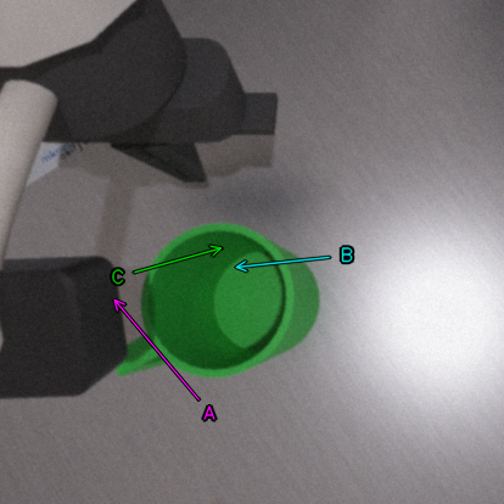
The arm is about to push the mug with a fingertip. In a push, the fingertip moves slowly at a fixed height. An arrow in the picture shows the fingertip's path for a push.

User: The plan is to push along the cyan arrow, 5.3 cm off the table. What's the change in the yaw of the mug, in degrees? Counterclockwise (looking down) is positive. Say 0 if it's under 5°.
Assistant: 31
